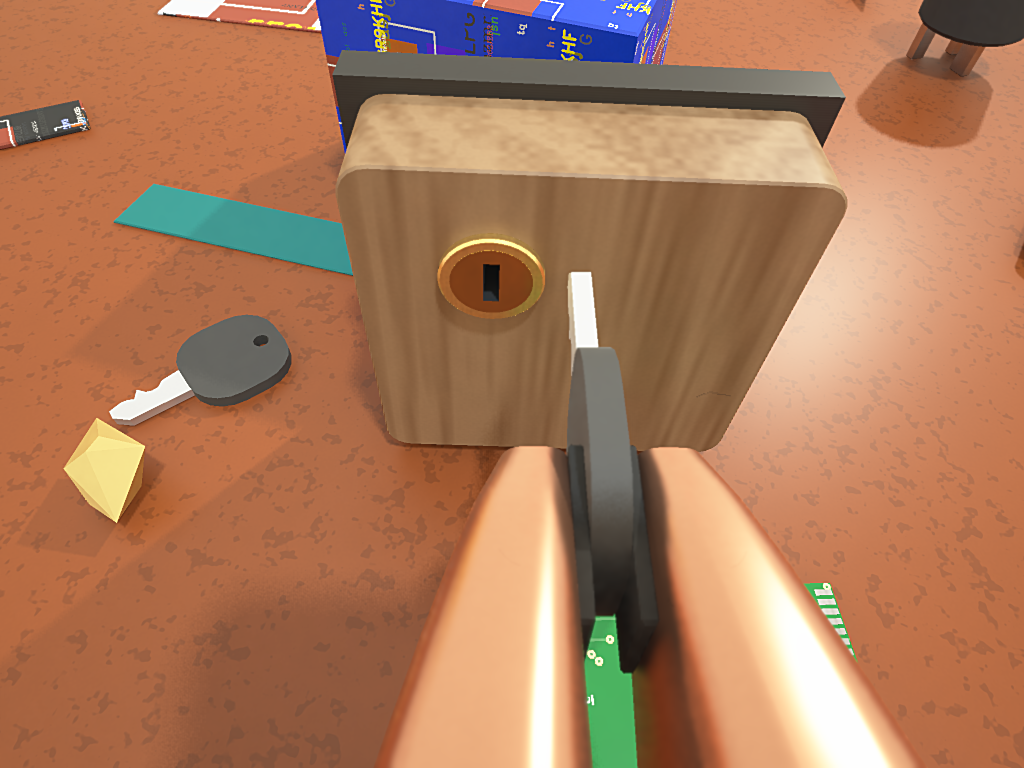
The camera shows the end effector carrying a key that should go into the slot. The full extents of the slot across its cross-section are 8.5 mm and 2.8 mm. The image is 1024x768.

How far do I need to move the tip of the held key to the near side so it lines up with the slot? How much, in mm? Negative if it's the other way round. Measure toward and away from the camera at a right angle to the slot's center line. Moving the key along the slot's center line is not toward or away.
-14
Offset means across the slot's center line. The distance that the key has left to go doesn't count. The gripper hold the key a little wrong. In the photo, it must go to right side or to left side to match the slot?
Left side
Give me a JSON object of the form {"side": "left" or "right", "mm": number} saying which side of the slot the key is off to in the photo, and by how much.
{"side": "right", "mm": 13}
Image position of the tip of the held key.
x=577, y=280
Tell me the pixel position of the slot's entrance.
x=491, y=283
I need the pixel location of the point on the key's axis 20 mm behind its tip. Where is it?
x=586, y=397
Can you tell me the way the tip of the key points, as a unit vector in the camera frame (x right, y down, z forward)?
[0.01, -0.79, 0.61]
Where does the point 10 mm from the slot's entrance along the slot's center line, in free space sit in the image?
x=489, y=326
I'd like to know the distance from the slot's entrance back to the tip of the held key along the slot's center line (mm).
14
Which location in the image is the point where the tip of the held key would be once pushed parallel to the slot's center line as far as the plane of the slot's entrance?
x=572, y=214
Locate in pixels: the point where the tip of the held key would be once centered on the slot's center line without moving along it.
x=487, y=346
